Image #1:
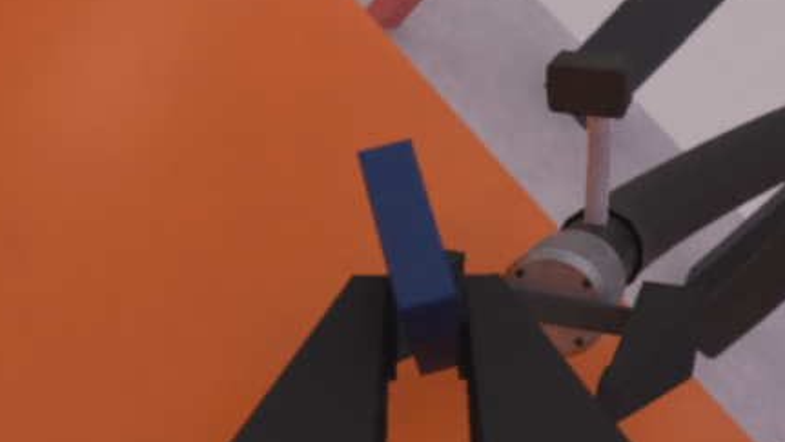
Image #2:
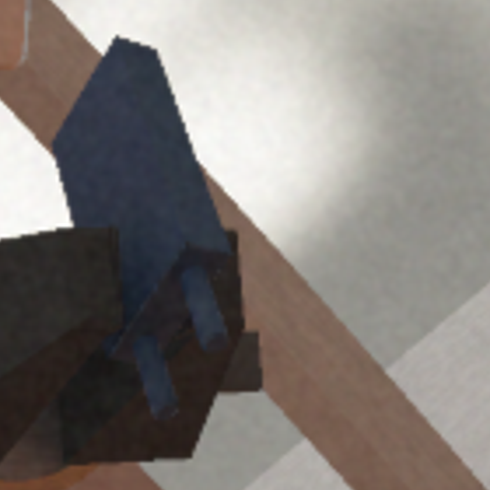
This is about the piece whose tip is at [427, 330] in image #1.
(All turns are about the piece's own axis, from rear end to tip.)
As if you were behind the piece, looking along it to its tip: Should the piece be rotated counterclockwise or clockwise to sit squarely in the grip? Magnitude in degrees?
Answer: 15° clockwise
